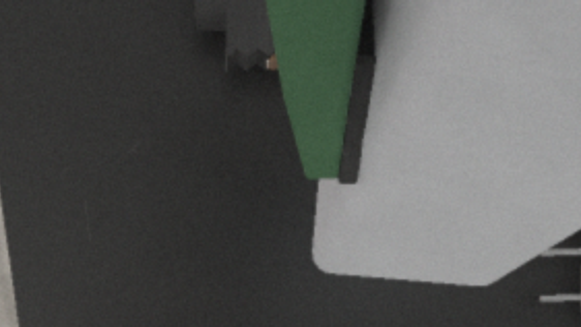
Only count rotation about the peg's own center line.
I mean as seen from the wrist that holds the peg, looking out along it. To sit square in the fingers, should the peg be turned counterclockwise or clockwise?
Counterclockwise
